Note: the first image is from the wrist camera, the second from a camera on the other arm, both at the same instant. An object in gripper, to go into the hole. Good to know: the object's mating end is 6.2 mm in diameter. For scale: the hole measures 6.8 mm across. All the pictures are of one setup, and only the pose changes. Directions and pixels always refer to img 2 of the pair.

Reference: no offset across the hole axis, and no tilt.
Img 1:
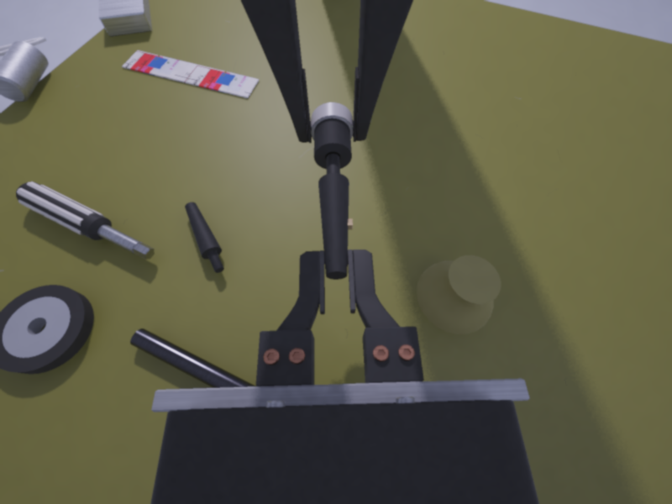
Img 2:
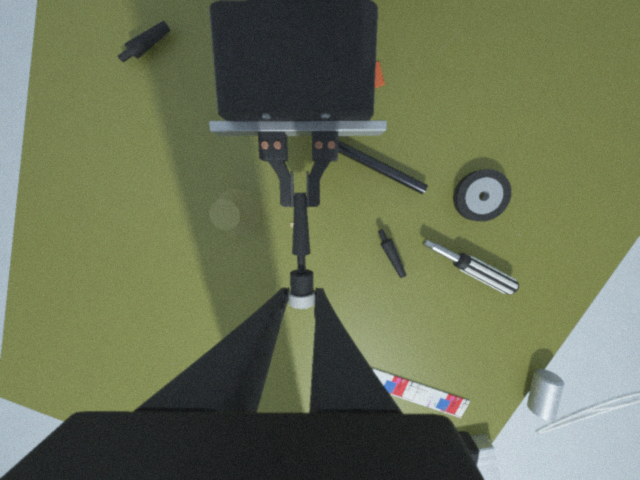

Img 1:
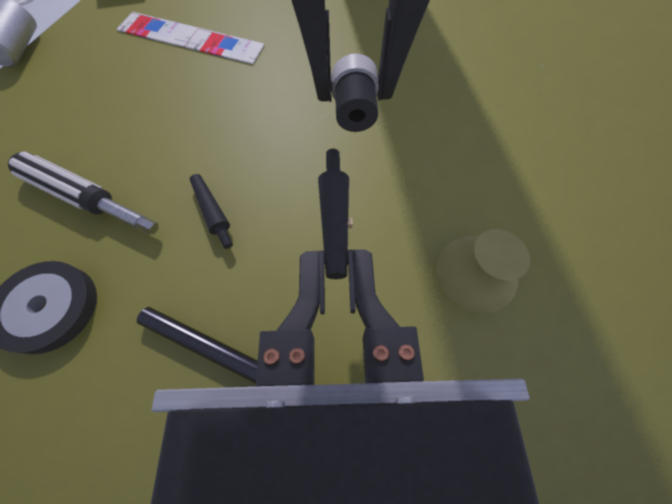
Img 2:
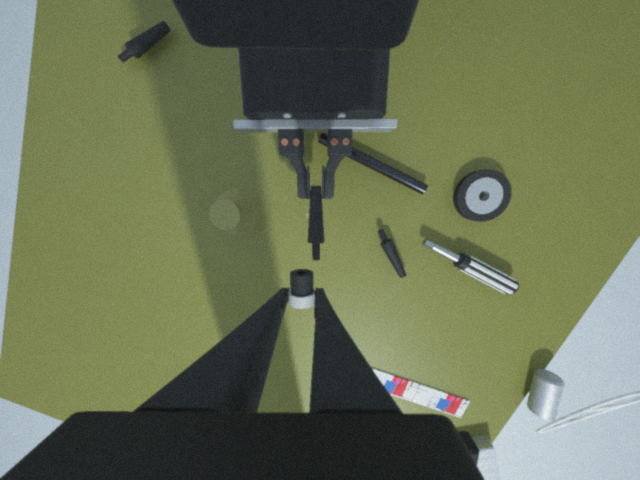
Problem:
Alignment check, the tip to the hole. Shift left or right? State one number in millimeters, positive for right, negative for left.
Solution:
-11.3

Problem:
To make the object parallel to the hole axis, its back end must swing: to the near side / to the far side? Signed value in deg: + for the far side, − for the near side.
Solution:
-2

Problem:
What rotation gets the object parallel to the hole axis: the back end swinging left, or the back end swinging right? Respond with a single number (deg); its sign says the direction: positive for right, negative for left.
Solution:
0

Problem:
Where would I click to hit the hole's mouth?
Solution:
(301,272)

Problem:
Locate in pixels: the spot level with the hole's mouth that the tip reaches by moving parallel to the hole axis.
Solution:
(316,266)

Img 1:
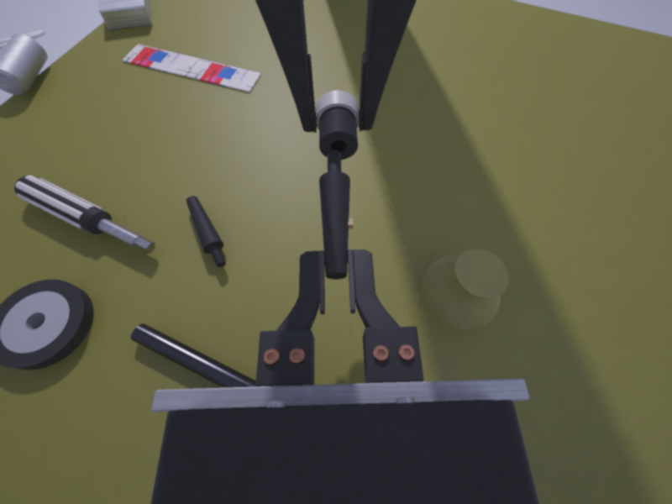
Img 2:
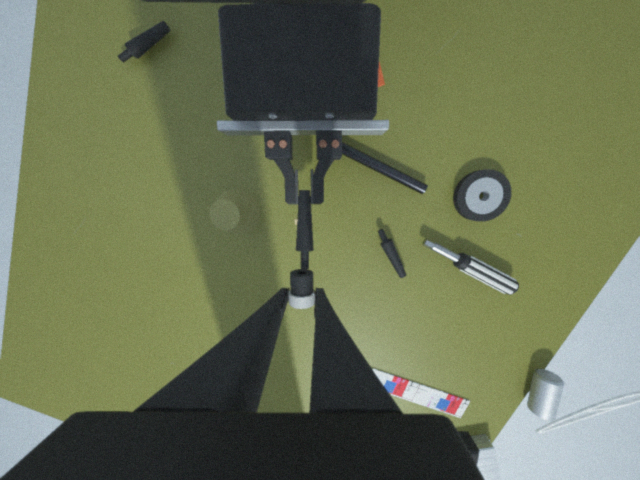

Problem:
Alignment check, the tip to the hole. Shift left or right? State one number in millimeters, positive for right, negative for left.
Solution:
-2.3

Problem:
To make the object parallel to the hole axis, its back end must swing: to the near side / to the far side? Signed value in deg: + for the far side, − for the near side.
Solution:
-3

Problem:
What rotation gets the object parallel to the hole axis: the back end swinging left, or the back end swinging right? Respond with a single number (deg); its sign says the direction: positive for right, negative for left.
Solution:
-1

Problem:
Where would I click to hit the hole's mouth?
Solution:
(301,272)

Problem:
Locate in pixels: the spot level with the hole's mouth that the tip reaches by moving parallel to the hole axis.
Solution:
(304,271)

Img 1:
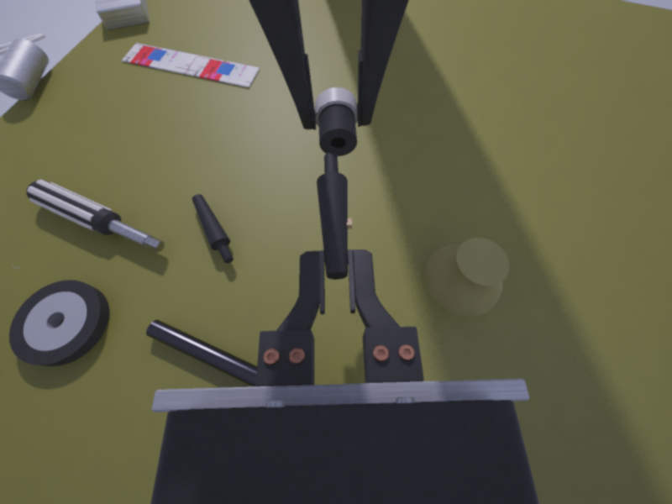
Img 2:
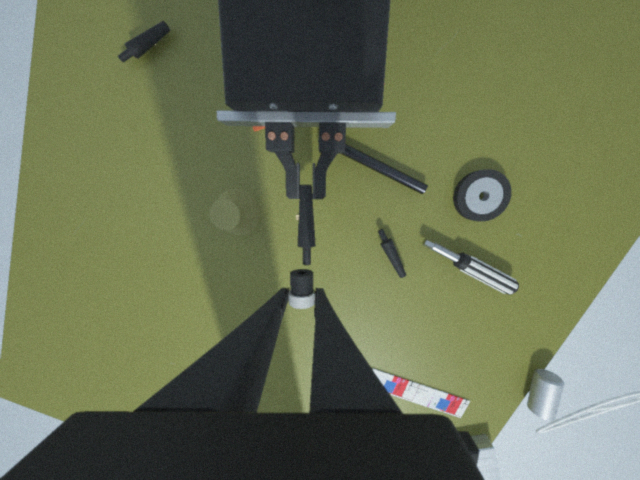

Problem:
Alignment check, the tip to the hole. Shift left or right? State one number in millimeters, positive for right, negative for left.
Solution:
-4.0

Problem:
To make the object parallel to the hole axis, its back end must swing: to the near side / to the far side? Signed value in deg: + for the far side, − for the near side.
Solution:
0

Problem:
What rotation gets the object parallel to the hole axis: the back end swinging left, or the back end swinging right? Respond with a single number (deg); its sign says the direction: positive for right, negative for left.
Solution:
0

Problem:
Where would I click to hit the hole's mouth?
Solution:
(301,272)

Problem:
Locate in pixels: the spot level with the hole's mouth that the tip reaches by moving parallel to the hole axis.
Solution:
(306,272)
